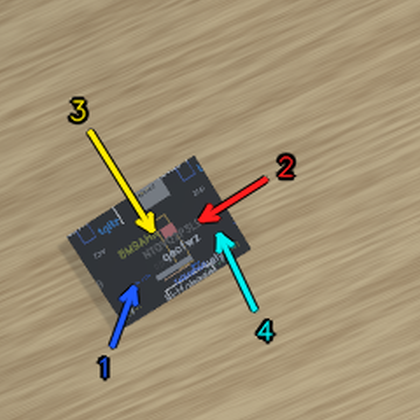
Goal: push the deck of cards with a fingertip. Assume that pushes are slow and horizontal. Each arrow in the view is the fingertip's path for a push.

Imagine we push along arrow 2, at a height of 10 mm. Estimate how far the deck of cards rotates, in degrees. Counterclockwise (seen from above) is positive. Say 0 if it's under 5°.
0
